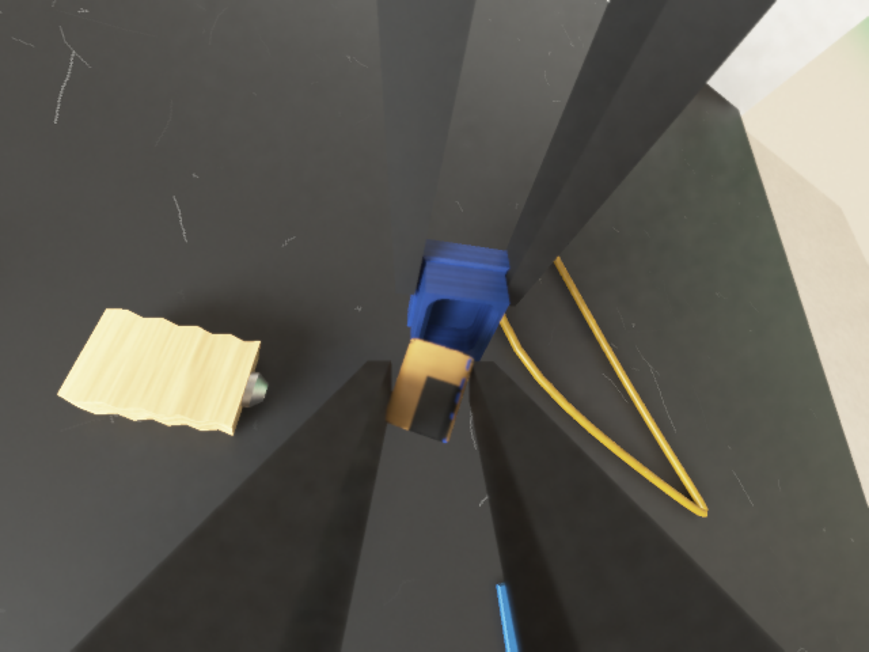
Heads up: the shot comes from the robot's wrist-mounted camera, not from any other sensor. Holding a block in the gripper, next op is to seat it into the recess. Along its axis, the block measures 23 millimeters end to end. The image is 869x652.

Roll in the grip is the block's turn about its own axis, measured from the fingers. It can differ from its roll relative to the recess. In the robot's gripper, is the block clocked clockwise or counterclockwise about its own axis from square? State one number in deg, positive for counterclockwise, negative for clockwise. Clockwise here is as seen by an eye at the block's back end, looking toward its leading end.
+4.1

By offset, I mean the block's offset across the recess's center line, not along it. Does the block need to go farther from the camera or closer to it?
Farther from the camera, by 7.6 mm.

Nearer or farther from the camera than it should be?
nearer

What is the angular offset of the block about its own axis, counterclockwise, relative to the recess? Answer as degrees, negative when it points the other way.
+10.2

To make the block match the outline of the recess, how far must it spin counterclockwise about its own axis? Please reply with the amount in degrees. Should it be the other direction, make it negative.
-10.2

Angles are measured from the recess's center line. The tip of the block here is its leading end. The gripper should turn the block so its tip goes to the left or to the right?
So the tip goes to the left.

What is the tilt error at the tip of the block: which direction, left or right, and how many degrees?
Right, 19.8°

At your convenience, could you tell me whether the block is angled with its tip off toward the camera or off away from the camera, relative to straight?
Toward

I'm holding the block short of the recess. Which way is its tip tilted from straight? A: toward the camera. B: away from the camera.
A

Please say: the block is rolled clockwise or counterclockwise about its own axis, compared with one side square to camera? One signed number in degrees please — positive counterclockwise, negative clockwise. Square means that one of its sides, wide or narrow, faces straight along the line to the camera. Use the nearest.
+5.0

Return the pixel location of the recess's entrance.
(455, 331)

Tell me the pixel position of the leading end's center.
(443, 354)

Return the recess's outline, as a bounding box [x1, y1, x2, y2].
[420, 301, 495, 356]

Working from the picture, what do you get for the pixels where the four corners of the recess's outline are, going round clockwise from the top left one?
(434, 301), (495, 309), (472, 356), (420, 351)

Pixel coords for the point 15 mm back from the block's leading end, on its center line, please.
(427, 403)

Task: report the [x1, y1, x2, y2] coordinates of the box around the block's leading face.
[411, 336, 473, 369]

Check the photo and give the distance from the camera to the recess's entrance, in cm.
12.7 cm

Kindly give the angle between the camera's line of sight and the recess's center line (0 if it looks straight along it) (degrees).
52.8

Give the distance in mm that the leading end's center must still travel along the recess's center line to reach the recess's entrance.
14.3 mm

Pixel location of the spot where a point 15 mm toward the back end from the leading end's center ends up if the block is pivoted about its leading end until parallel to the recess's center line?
(444, 400)

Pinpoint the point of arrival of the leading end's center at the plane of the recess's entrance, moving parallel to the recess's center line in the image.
(442, 317)

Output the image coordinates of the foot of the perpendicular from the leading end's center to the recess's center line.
(457, 367)
